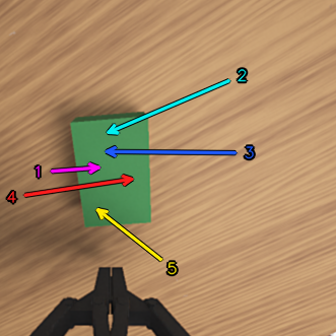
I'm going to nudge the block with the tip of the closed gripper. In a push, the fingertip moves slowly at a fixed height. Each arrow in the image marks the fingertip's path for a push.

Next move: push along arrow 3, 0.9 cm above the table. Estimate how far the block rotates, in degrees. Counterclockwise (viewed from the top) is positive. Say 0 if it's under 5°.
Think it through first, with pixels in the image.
The push goes from (235, 152) to (107, 151).
In the image, it goes mostly left.
The center of mass is at (113, 170).
The push's line passes above the center of mass.
Pushing left, above the center of mass, turns it counterclockwise.
Answer: 35
